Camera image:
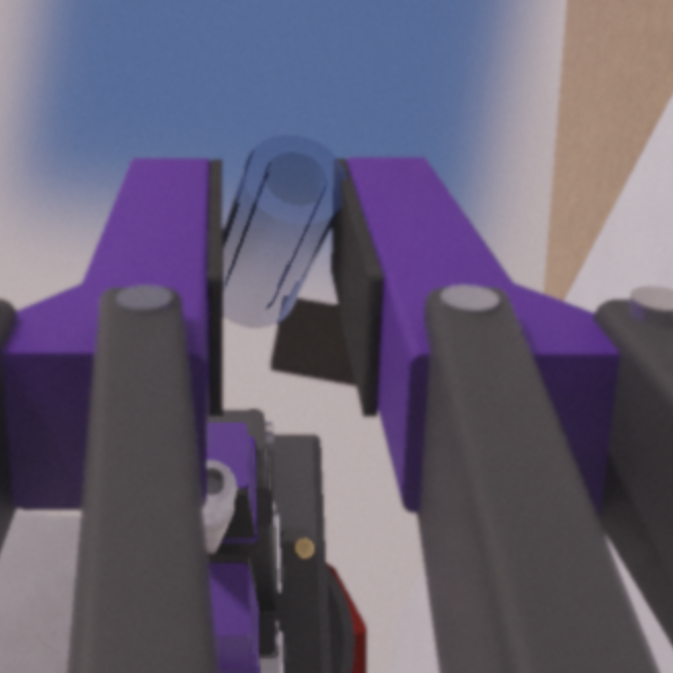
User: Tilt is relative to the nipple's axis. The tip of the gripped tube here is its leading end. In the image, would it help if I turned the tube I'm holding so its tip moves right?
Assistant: Yes

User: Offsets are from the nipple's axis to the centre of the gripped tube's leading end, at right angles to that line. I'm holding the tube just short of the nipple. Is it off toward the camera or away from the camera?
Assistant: It's off away from the camera.

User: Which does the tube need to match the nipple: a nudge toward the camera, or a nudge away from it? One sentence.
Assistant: It needs a nudge toward the camera.

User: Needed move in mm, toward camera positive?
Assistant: 25.7 mm

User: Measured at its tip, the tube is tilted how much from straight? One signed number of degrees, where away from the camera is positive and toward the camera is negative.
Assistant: -7°

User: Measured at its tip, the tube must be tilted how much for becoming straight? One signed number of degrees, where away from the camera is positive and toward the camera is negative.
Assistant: +7°
